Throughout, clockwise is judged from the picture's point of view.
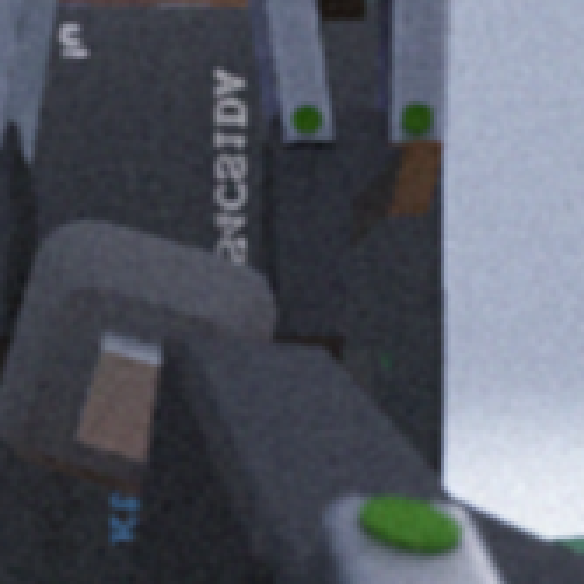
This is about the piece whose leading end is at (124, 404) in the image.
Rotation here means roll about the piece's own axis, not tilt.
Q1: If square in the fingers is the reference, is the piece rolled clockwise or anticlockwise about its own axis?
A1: clockwise
